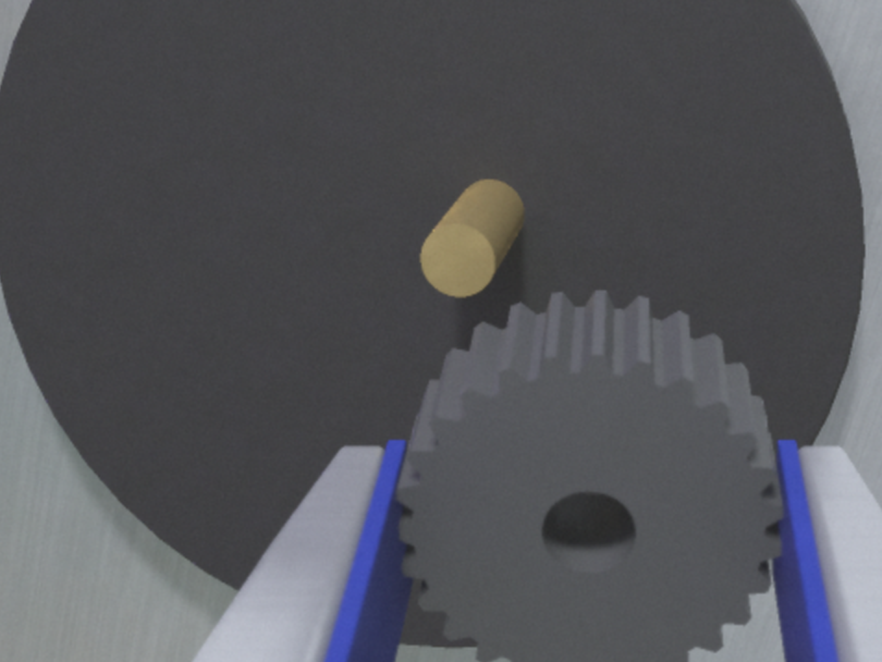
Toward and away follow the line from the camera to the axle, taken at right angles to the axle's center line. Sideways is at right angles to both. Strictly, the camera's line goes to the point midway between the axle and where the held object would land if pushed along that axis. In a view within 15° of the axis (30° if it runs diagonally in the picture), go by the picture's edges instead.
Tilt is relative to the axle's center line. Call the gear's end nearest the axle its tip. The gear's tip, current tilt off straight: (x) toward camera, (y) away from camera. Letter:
x
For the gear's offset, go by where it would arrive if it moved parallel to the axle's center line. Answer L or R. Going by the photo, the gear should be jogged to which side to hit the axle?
L
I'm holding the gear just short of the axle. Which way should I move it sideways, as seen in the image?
Left.
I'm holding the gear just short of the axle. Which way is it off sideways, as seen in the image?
Right.
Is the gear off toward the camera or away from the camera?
away from the camera
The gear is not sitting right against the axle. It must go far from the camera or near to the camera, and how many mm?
Near to the camera, by 8 mm.
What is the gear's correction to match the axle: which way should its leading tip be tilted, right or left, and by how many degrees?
Right, 7 degrees
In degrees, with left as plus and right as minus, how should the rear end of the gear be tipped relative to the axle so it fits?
+7°
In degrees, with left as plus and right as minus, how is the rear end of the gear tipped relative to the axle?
-7°
